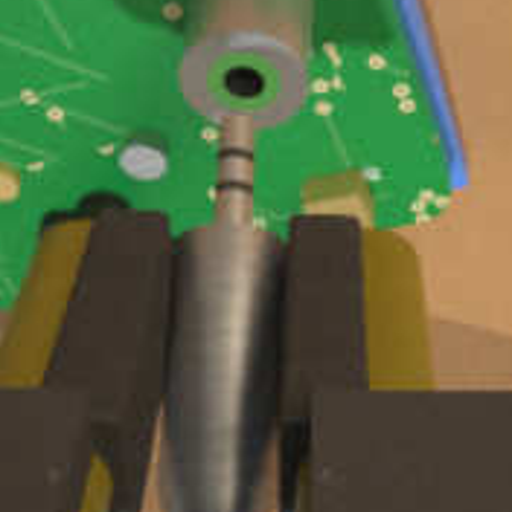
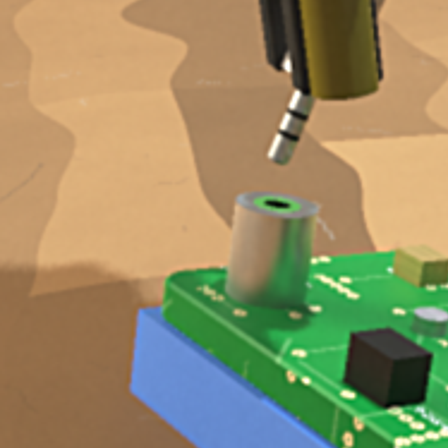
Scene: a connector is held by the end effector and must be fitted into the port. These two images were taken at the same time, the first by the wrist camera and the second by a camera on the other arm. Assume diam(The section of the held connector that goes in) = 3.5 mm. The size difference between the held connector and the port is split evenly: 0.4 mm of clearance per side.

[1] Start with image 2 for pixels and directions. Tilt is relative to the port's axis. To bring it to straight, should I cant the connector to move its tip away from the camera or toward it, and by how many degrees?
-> Tip away from the camera, 6°
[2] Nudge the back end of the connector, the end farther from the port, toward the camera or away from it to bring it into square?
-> Toward the camera
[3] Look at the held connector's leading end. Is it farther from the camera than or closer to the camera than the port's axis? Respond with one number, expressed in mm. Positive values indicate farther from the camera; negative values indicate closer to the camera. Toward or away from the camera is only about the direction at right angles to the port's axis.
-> -0.3
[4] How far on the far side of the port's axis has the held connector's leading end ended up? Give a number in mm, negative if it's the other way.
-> -0.3
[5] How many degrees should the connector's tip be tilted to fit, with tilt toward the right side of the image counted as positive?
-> 16°
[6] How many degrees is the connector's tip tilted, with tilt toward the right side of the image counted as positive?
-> -16°
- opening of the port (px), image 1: [244, 82]
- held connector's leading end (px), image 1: [237, 119]
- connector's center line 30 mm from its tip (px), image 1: [223, 414]
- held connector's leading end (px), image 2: [277, 162]
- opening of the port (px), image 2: [277, 204]
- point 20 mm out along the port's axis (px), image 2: [293, 79]
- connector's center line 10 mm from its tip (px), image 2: [302, 103]
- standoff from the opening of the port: 6.9 mm
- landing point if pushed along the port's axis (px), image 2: [271, 204]
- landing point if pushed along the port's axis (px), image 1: [242, 74]
